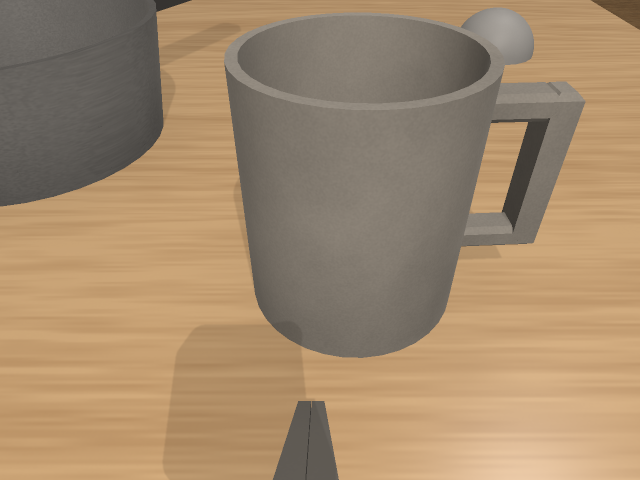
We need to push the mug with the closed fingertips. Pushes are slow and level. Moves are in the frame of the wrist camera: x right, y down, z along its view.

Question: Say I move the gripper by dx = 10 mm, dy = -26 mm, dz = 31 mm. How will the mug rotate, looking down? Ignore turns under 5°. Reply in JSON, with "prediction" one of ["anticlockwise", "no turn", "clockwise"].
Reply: {"prediction": "no turn"}

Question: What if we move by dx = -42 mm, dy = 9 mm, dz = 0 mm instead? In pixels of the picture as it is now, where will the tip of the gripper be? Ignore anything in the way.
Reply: (158, 450)

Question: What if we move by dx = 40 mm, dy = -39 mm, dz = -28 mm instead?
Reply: (495, 284)
